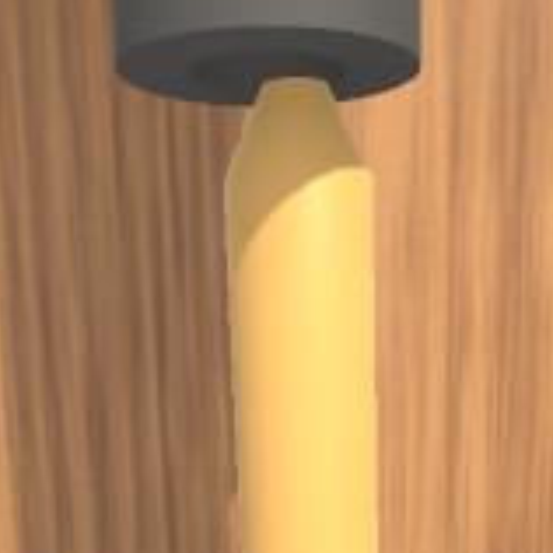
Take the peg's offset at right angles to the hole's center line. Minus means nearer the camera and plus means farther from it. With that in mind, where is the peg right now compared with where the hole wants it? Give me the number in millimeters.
+1.9 mm

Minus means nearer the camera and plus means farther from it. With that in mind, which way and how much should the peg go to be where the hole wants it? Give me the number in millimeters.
-1.9 mm

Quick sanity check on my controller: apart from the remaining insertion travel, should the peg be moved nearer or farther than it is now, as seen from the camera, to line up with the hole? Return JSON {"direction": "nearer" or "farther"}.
{"direction": "nearer"}

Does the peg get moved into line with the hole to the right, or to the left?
left

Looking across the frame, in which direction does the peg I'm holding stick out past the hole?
To the right.
